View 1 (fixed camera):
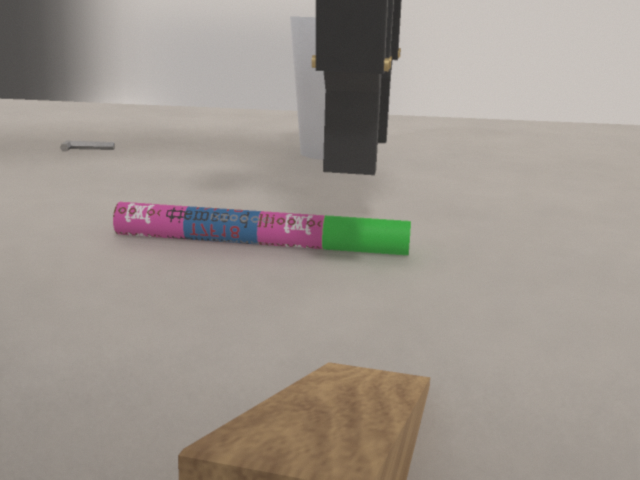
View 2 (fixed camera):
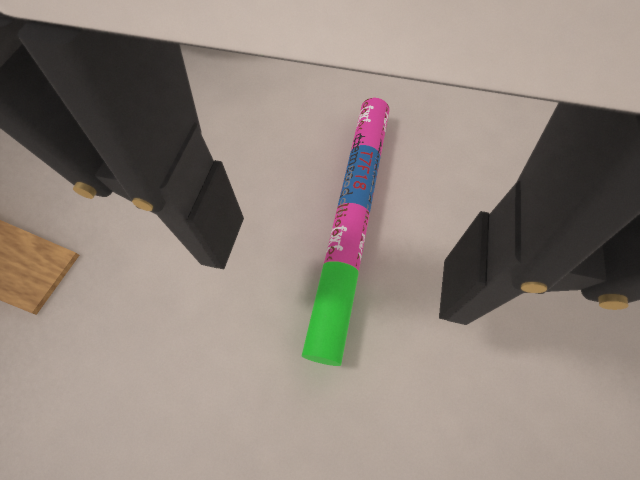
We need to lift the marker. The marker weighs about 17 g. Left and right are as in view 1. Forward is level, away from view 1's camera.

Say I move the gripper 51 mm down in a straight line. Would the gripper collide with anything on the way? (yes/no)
yes
